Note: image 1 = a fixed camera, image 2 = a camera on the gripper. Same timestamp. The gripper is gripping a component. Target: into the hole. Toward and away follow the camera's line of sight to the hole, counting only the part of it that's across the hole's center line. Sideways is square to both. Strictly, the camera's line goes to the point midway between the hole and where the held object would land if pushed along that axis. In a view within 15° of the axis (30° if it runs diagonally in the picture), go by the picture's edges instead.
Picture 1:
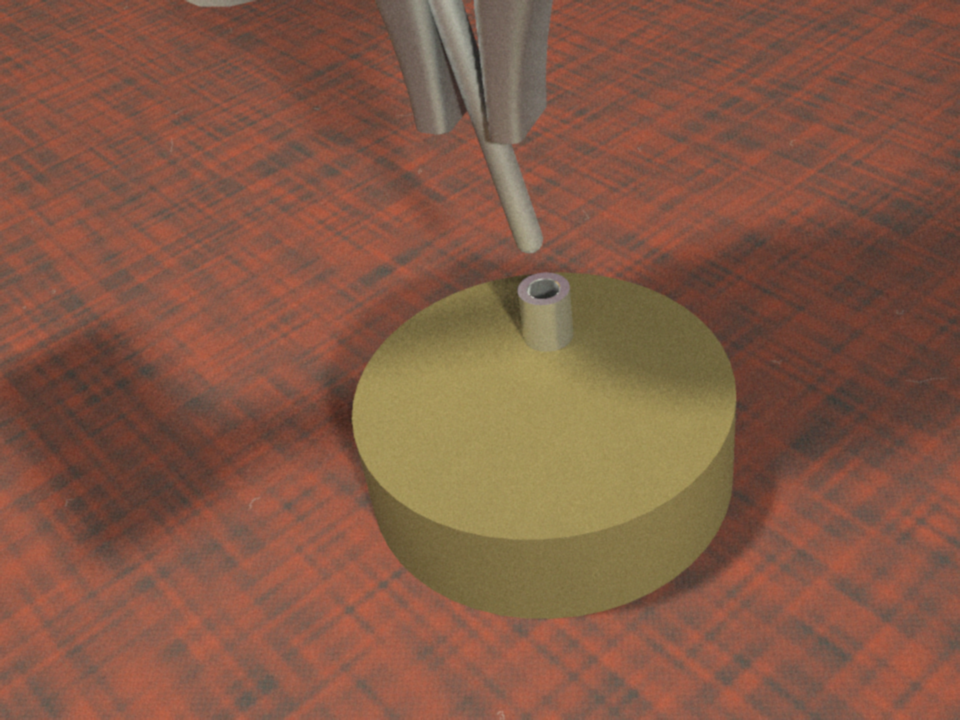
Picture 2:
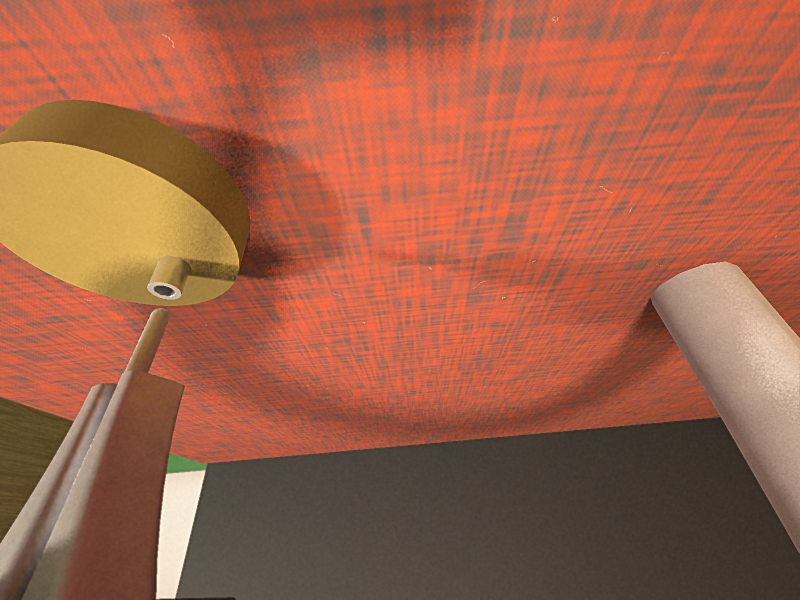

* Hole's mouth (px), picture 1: [543, 288]
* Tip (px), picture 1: [532, 249]
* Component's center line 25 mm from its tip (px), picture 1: [498, 152]
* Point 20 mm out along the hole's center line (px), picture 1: [535, 211]
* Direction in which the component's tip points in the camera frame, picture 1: [0.30, 0.71, 0.64]
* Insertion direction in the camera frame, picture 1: [0.12, 0.74, 0.66]
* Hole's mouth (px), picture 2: [164, 291]
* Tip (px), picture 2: [163, 310]
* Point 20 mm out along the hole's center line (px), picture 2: [145, 336]
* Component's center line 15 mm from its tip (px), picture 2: [149, 342]
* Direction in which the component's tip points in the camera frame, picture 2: [-0.18, -0.70, 0.69]
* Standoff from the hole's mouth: 9.0 mm
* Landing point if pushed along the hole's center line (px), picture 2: [171, 290]
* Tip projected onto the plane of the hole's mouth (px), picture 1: [536, 283]
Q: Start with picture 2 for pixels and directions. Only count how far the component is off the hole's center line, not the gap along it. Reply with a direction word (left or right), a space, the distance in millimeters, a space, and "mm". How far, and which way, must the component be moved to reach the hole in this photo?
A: left 1.9 mm
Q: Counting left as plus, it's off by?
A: -1.9 mm
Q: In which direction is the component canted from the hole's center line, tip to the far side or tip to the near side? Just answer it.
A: Far side
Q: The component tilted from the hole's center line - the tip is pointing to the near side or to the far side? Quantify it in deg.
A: 11° to the far side
